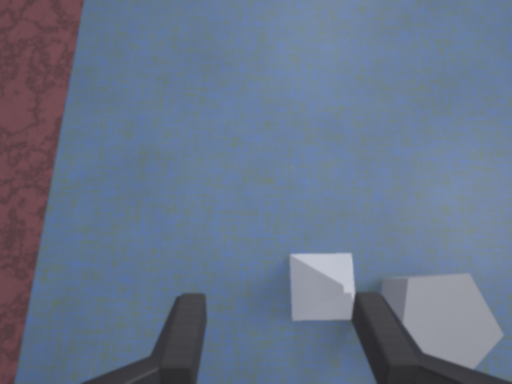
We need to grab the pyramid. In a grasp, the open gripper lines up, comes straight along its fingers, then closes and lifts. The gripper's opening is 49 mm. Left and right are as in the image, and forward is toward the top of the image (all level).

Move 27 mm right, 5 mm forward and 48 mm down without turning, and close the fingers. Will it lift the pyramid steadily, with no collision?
Yes
